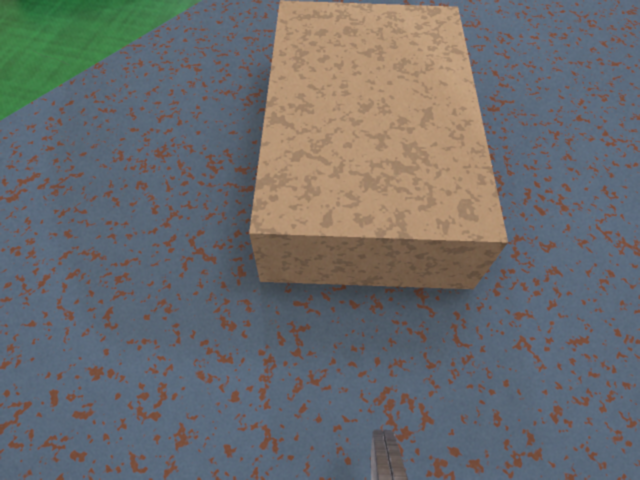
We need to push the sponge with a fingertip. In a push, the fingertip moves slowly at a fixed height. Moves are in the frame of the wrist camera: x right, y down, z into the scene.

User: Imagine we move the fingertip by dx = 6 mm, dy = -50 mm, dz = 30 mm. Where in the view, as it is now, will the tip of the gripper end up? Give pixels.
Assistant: [388, 210]

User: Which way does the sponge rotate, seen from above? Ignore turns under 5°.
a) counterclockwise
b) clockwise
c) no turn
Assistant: c

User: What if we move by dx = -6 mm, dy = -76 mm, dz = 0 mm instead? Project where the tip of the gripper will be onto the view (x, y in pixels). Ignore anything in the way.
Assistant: [354, 76]

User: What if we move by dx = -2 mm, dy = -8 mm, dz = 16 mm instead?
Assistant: [362, 378]

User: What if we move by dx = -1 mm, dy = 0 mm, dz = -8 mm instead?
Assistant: [380, 461]
